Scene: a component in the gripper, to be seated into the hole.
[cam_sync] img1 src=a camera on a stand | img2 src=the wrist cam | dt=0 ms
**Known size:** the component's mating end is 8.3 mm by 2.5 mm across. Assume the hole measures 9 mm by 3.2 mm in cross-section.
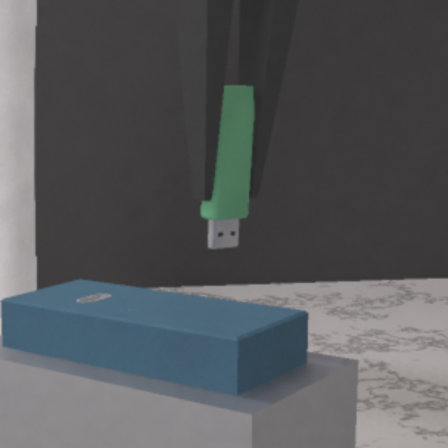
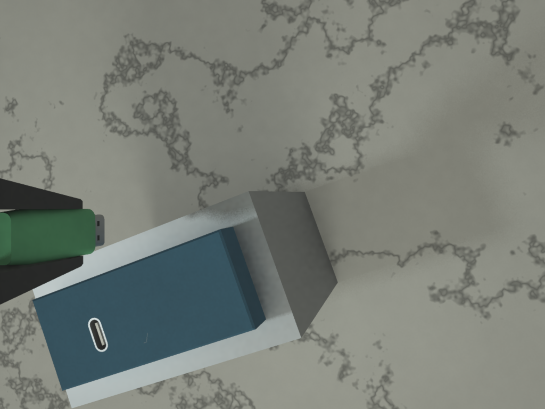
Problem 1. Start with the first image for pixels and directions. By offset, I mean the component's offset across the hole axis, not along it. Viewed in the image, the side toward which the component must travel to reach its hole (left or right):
Left

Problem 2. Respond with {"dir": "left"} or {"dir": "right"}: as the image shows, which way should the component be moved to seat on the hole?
{"dir": "left"}

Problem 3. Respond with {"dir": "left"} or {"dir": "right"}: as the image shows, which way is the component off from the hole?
{"dir": "right"}

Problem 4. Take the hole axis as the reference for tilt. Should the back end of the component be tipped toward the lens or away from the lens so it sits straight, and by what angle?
Away from the lens, 2°

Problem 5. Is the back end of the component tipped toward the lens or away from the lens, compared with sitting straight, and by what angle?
Toward the lens, 2°

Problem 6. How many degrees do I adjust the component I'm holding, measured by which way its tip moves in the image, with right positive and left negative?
3°

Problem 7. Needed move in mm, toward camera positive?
10.9 mm
